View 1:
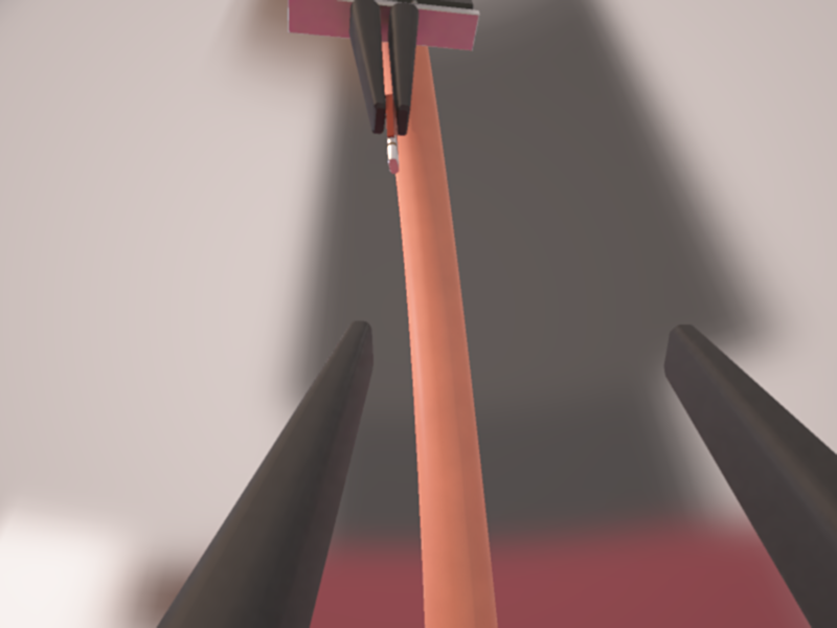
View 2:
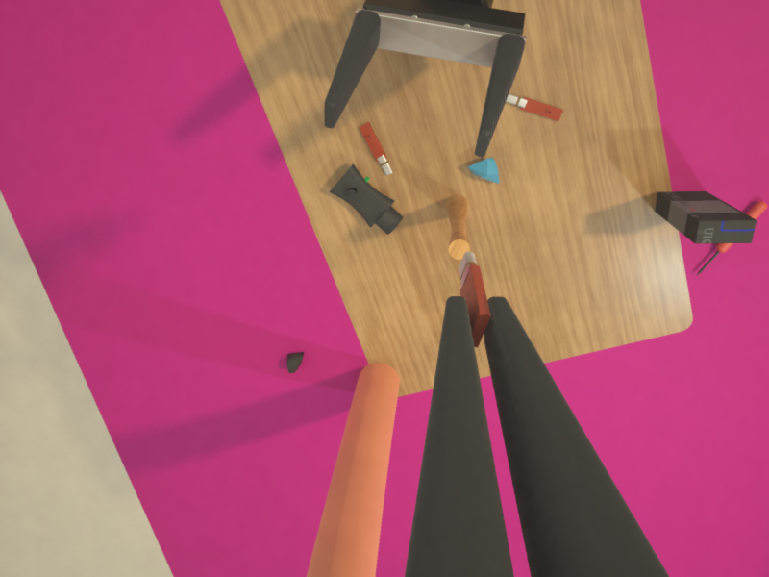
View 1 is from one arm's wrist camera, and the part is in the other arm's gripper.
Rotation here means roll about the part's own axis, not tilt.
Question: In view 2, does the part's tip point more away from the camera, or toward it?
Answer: Away
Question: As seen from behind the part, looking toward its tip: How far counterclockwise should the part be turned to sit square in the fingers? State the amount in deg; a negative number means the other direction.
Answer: 17
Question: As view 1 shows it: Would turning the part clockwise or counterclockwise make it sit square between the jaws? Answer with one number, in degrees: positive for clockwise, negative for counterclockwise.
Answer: 17
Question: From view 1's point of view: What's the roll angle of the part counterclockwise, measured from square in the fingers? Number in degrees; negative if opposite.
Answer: 17
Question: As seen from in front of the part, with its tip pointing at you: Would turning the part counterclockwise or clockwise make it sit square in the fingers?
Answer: Clockwise
